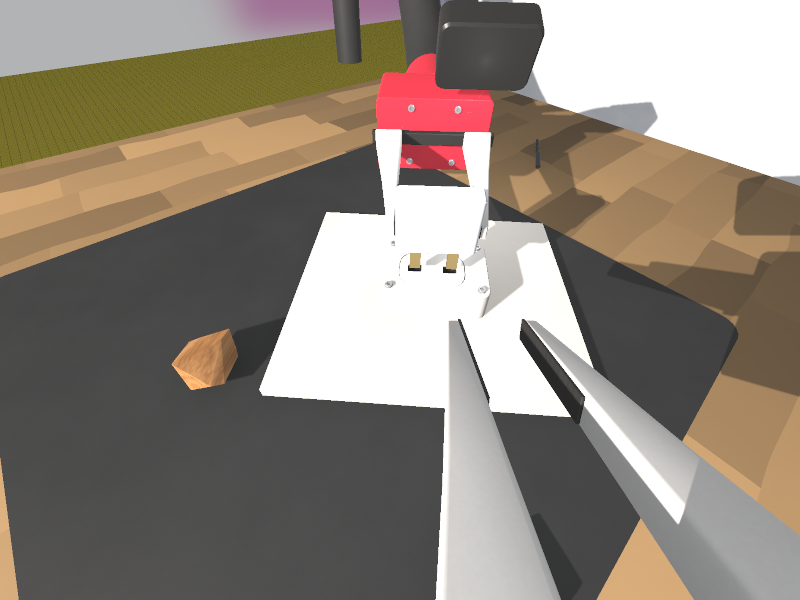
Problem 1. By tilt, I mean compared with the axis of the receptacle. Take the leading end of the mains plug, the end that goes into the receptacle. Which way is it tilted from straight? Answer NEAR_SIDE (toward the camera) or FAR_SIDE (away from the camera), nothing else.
FAR_SIDE

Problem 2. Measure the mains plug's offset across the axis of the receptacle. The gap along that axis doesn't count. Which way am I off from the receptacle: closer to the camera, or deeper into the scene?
Closer to the camera.

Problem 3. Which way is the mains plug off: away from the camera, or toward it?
toward
